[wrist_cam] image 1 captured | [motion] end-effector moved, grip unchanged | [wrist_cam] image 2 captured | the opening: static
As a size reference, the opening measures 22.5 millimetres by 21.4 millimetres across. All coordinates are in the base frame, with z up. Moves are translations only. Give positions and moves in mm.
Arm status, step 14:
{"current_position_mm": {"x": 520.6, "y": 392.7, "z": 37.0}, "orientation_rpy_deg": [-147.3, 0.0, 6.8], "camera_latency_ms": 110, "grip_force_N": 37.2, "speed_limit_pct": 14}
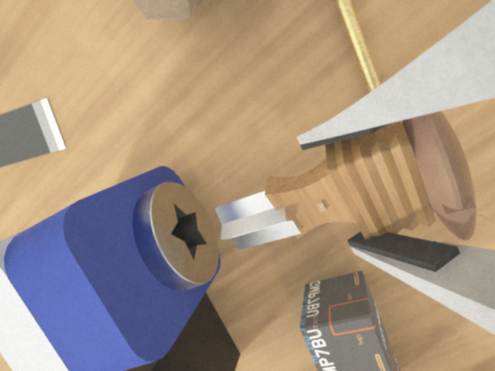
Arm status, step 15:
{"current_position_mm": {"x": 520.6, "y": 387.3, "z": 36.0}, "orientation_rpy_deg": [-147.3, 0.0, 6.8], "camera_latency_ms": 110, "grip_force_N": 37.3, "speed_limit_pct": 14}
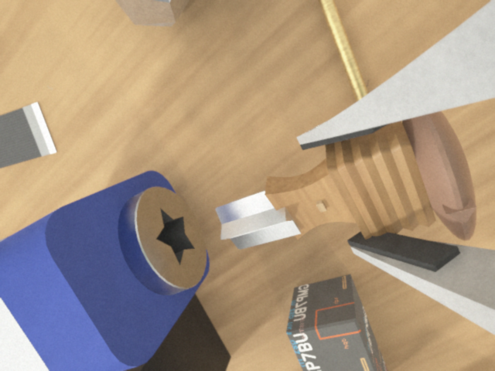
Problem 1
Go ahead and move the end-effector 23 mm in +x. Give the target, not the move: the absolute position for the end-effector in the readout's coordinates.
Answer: {"x": 543.6, "y": 387.3, "z": 36.0}
